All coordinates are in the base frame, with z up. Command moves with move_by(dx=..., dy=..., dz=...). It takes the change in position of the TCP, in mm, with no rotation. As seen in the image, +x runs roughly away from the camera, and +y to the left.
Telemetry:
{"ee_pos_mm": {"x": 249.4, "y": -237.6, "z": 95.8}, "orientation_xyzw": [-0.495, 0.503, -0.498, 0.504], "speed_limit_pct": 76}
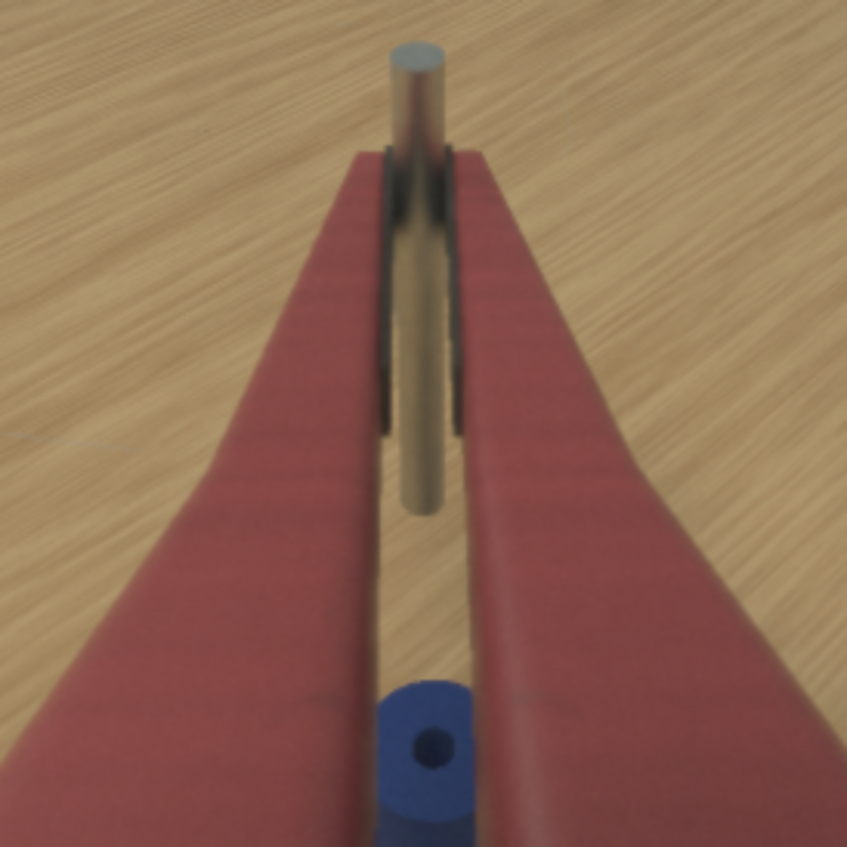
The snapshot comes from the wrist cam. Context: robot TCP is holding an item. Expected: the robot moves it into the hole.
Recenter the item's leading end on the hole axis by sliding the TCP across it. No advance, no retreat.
move_by(dx=-7.0, dy=-0.5, dz=0.0)
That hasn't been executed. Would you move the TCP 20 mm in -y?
move_by(dx=0.0, dy=-20.0, dz=0.0)
